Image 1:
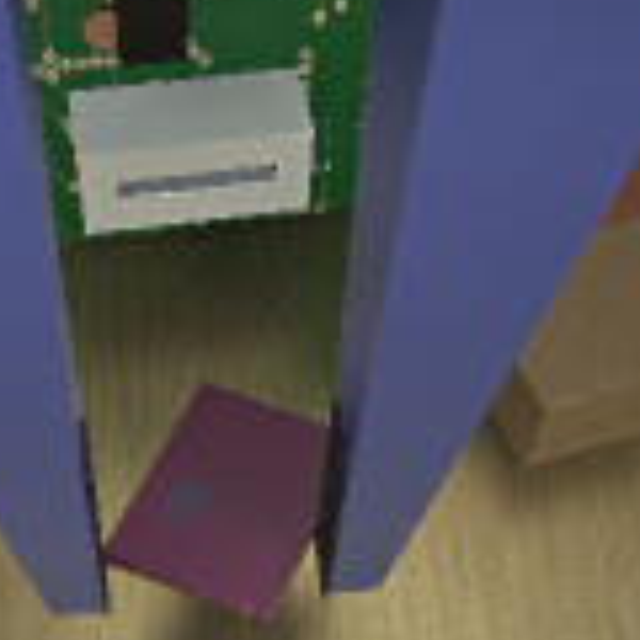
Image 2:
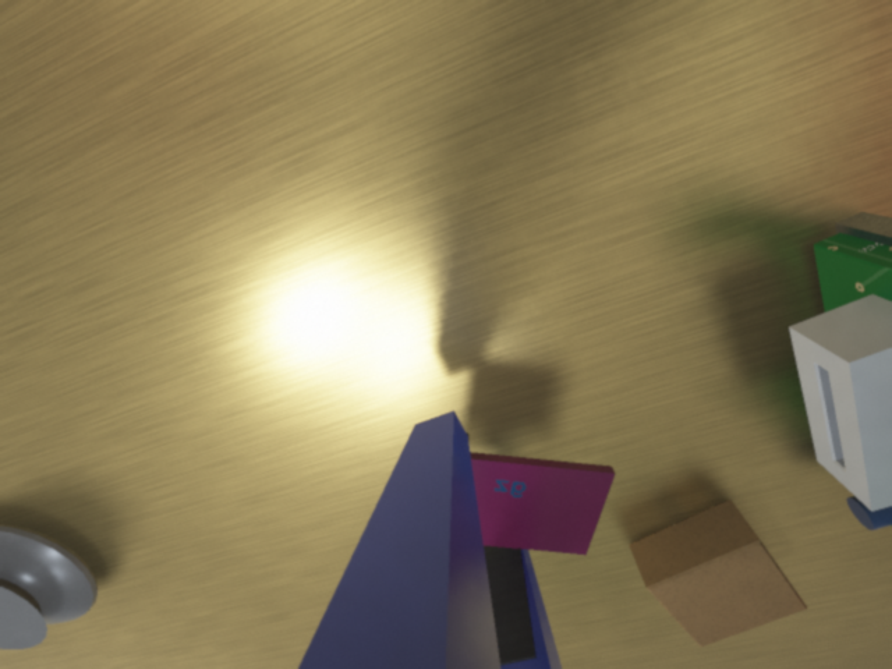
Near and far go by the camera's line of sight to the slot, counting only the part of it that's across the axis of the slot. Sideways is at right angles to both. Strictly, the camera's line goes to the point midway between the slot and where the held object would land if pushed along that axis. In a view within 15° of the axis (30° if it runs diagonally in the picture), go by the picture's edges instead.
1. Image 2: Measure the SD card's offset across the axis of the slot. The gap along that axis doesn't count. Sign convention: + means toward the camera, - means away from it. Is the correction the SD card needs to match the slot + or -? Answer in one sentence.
The correction is +.

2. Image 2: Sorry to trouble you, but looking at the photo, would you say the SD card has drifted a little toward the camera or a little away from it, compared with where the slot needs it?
away

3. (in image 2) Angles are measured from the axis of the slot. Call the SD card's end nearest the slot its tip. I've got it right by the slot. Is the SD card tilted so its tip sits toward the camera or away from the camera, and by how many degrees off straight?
Tip away from the camera, 27°

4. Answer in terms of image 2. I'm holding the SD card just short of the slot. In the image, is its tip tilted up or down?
Down

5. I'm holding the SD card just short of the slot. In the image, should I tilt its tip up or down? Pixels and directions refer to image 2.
Up

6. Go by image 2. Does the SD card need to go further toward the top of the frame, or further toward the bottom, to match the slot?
Further toward the top
